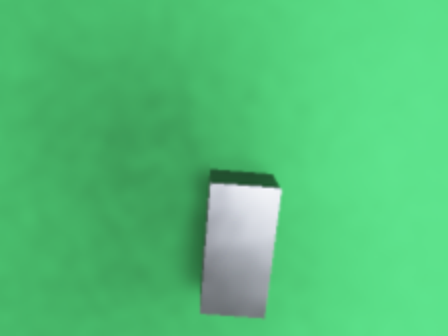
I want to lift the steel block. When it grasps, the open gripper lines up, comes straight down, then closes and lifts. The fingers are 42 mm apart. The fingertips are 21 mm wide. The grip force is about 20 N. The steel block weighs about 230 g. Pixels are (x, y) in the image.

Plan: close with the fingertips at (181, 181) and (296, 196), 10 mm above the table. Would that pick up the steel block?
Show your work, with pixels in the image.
Way in: clear.
The fingers overlap it by 16 mm from their tips.
Width at the pads: 23 mm
Once gripped, the pads press on it head-on.
Weight: about 230 g
Center of mass: (237, 242), 19 mm horizontally from the middle of where it's gripped
The pads can hold that.
Answer: Yes
